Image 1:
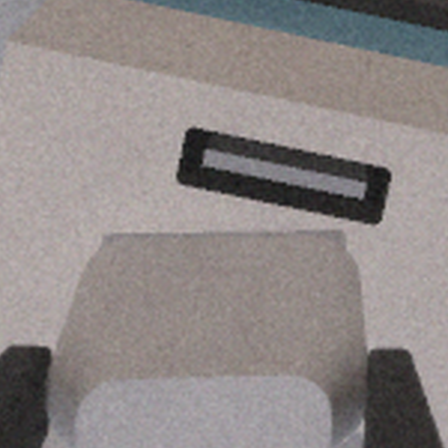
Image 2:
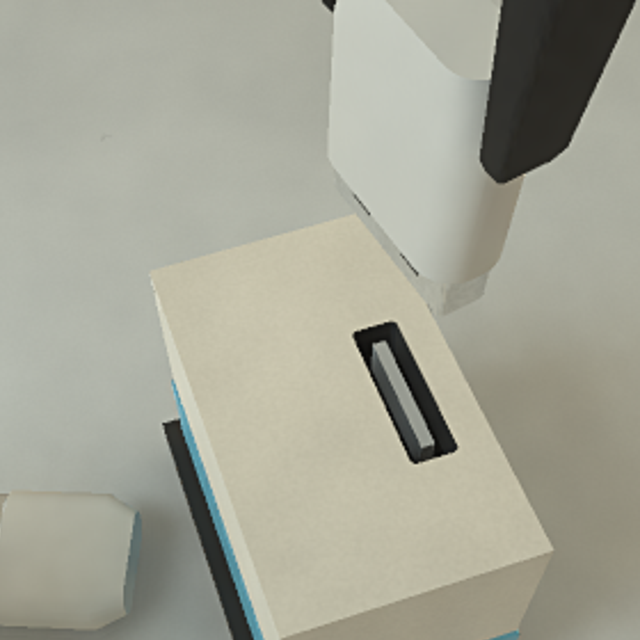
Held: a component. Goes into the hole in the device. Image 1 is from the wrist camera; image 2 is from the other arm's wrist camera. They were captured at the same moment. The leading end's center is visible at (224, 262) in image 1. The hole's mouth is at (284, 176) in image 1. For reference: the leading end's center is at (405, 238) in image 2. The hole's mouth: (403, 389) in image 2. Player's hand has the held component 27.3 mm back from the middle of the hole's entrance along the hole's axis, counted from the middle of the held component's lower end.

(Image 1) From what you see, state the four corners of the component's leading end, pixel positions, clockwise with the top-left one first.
(102, 232), (346, 228), (345, 292), (102, 297)
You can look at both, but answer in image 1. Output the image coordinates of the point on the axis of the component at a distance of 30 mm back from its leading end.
(207, 409)
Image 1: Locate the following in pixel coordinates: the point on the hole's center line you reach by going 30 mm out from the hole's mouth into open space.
(261, 280)
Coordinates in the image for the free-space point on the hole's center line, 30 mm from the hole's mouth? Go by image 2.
(420, 246)
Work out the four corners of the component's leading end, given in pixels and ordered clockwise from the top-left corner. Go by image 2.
(331, 184), (376, 163), (485, 296), (438, 320)
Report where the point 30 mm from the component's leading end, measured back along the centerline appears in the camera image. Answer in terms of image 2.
(438, 33)
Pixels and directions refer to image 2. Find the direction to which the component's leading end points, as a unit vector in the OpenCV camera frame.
[0.01, 0.40, 0.92]
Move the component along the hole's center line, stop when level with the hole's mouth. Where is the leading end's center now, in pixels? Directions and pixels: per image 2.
(392, 369)
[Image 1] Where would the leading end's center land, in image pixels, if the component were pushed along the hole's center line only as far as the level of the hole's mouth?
(250, 170)
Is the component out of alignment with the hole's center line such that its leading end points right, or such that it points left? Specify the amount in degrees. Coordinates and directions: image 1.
Left, 4°
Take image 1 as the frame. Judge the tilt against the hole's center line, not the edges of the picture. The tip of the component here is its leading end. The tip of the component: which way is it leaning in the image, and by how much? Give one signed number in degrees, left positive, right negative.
4°
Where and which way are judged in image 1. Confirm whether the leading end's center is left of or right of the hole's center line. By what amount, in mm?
Left, 4 mm
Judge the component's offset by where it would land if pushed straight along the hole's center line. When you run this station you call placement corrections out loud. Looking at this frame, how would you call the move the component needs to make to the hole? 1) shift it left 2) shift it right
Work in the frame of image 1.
2
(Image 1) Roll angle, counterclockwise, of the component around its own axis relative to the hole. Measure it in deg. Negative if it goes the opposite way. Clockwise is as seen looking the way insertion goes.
12
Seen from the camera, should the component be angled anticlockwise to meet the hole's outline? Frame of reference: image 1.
No
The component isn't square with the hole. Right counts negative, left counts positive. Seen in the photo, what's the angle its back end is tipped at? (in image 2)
-2°
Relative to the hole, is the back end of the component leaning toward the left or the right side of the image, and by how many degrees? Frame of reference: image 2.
Toward the right side, 2 degrees
